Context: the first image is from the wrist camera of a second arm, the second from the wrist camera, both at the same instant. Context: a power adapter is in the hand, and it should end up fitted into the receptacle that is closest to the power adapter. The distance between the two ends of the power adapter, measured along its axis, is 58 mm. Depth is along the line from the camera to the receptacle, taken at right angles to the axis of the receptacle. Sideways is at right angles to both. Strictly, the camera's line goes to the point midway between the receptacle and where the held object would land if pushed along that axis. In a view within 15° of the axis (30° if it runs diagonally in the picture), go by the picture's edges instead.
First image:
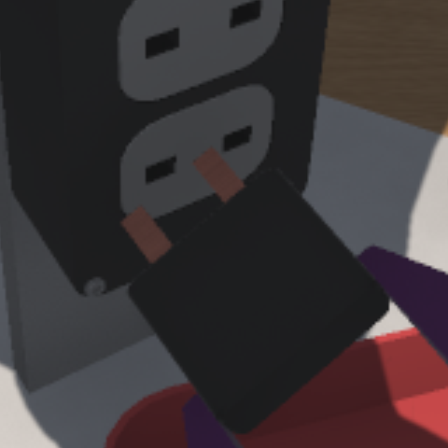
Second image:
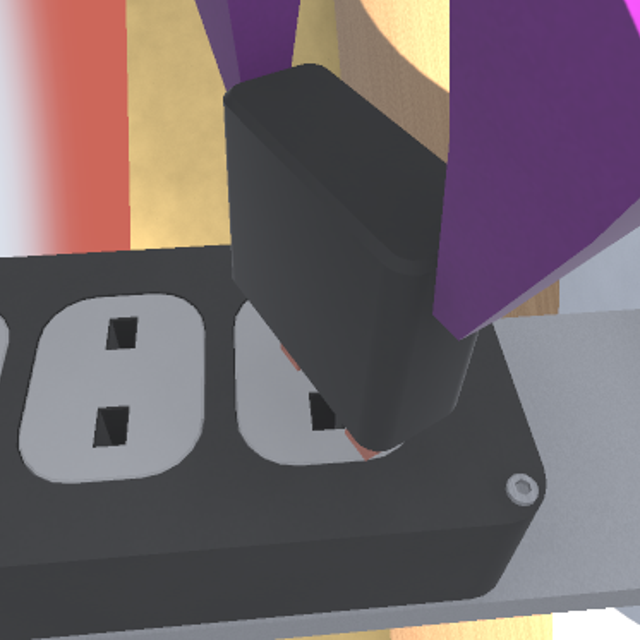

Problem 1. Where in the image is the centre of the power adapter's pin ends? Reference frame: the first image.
(168, 186)
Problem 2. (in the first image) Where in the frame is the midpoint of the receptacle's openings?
(199, 154)
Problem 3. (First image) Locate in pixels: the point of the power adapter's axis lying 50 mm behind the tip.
(286, 334)
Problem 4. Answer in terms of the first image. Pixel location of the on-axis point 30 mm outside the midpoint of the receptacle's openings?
(264, 235)
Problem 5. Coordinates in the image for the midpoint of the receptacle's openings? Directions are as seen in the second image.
(320, 362)
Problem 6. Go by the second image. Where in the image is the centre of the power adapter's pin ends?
(329, 398)
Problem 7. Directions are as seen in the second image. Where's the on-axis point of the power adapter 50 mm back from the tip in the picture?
(349, 193)
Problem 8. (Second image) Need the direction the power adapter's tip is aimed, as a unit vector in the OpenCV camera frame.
[-0.02, 0.73, 0.68]
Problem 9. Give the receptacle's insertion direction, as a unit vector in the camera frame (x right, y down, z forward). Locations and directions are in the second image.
[0.00, 0.72, 0.70]
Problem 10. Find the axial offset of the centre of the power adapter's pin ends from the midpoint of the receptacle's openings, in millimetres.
5.4 mm
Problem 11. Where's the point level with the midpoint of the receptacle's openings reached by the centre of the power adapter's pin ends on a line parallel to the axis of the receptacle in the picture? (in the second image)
(328, 413)
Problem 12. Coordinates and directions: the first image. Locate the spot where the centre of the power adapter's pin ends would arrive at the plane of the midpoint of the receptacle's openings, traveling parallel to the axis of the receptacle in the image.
(157, 172)
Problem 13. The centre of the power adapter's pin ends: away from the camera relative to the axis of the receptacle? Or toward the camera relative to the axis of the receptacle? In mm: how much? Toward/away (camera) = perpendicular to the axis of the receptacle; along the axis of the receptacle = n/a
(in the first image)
toward, 4.9 mm
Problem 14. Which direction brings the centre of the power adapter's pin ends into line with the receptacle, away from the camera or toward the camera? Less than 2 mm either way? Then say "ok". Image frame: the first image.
away
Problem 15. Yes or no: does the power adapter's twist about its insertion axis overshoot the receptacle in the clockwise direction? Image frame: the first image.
No
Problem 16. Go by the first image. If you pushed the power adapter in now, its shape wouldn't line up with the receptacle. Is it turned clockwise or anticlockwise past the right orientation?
It's turned anticlockwise past it.
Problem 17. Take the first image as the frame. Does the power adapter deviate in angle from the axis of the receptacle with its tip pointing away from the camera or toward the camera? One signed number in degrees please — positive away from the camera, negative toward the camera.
-2
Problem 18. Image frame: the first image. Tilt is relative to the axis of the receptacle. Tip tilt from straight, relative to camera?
2° toward the camera.
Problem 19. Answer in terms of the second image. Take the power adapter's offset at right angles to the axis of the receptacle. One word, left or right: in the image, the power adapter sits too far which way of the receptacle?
right
